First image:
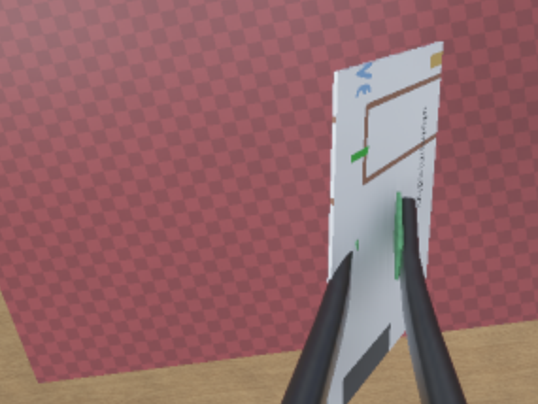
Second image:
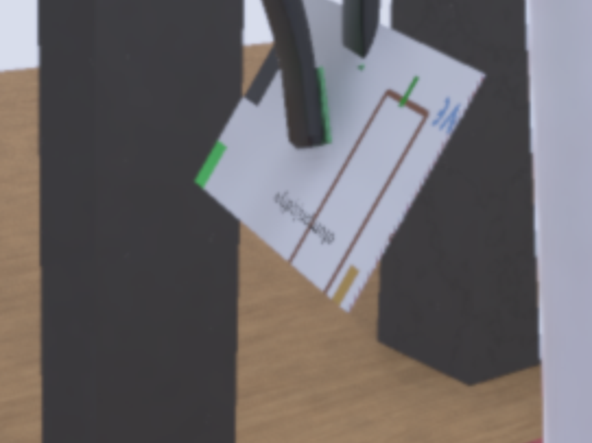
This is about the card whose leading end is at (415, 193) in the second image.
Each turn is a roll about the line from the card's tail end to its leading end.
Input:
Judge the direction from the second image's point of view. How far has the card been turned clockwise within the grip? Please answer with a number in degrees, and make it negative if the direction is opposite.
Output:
30

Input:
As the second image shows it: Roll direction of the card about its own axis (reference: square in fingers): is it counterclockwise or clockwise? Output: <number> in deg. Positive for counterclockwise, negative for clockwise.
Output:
-30

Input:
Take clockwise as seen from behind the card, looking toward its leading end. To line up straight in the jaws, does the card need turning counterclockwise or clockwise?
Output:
Clockwise

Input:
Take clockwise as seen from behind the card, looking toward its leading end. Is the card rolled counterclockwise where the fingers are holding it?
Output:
Yes
